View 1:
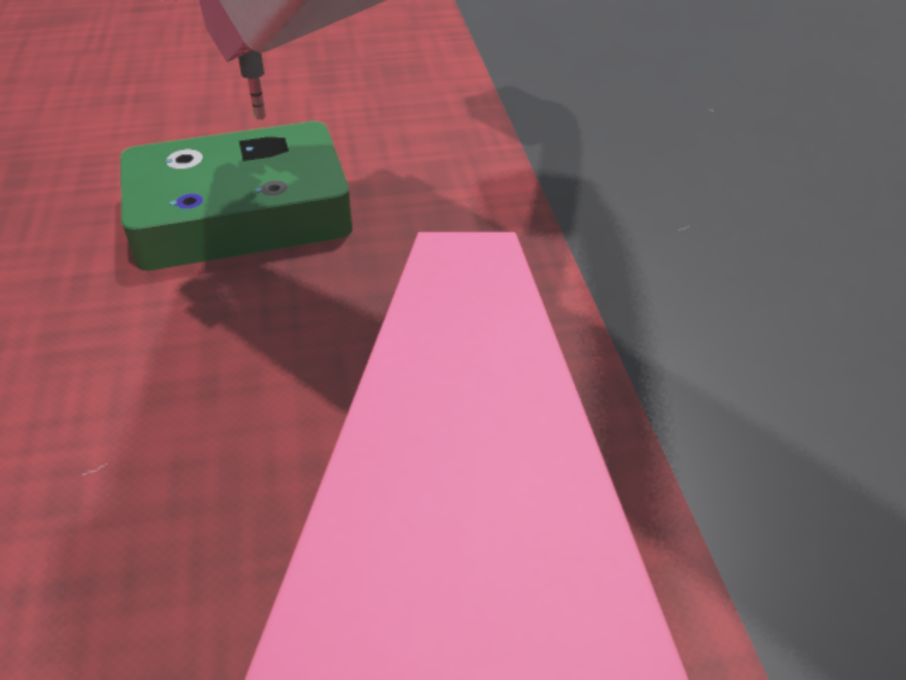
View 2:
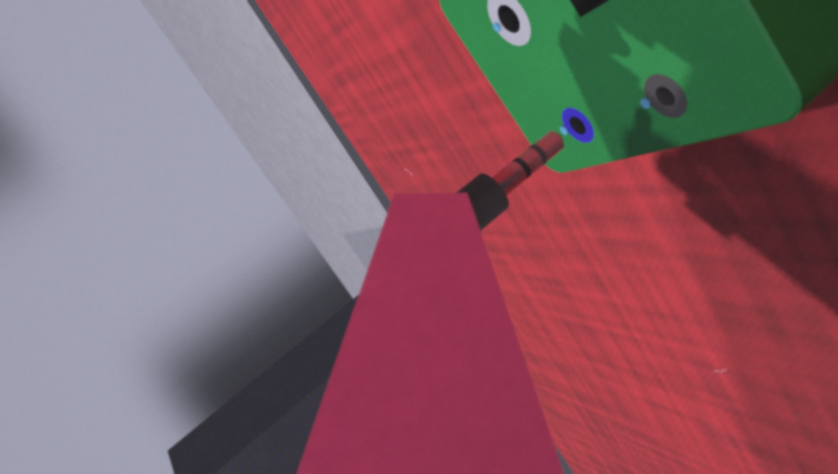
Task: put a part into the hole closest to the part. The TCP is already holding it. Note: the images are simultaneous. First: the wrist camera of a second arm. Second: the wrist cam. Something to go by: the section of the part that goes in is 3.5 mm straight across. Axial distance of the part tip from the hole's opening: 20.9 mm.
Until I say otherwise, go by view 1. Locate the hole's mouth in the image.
(274, 188)
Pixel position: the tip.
(260, 117)
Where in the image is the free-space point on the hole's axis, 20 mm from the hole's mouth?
(264, 130)
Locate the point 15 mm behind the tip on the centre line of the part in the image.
(252, 70)
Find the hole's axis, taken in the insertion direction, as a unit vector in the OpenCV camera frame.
[-0.01, 0.72, 0.70]
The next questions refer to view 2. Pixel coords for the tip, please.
(557, 138)
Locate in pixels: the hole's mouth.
(665, 96)
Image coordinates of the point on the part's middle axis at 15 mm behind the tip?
(488, 195)
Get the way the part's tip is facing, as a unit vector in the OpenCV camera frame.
[0.74, -0.60, 0.30]
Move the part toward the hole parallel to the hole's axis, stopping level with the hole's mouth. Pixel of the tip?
(645, 66)
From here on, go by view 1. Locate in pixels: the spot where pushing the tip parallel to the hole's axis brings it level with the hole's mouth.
(270, 178)
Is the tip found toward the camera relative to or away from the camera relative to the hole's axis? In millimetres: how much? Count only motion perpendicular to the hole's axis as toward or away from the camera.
Away, 6 mm
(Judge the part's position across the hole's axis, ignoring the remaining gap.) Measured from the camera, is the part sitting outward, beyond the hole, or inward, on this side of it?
Outward
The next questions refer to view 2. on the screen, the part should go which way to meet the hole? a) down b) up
a
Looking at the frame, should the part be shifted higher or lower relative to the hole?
Lower
